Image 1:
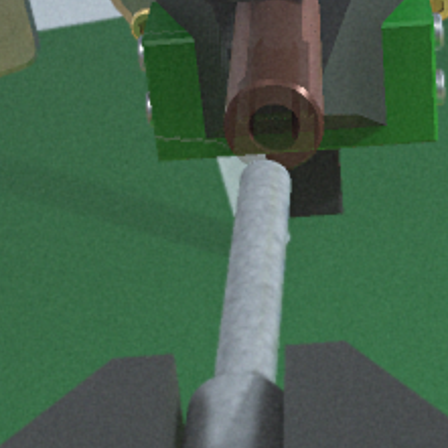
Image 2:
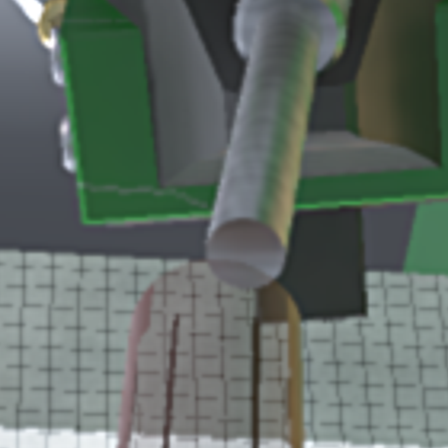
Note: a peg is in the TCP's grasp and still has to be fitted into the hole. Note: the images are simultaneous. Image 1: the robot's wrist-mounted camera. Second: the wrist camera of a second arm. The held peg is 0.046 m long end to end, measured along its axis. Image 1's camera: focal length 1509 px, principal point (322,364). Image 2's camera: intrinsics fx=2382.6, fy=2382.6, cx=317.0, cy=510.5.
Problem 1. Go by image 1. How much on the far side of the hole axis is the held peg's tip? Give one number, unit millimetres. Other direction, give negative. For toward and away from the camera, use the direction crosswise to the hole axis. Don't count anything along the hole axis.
+2
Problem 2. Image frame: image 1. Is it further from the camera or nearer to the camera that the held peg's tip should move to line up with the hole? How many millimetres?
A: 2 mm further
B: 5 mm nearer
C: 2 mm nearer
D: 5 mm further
C
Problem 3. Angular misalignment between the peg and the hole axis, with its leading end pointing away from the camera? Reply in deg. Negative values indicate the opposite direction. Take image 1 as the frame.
-5
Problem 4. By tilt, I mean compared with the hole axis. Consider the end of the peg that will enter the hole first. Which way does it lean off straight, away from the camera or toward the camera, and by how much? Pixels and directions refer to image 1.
Toward the camera, 5°
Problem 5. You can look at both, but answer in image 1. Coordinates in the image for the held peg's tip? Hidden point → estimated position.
(265,182)
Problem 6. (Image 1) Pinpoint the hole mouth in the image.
(273,128)
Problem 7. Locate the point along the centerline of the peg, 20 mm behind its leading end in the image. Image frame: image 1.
(251,312)
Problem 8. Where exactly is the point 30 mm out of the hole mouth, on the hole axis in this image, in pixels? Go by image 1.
(268,285)
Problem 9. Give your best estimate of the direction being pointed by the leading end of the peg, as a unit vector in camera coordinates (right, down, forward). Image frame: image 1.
[0.02, -0.60, 0.80]
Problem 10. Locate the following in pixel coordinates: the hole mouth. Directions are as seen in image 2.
(216,334)
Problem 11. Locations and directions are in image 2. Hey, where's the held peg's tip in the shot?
(245,253)
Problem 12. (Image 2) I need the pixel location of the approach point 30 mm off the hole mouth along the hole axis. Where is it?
(225,124)
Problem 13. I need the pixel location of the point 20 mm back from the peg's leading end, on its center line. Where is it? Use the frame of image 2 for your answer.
(274,107)
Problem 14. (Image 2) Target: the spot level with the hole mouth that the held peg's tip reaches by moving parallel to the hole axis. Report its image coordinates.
(243,319)
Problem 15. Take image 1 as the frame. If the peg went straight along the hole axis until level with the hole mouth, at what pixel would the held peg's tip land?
(267,144)
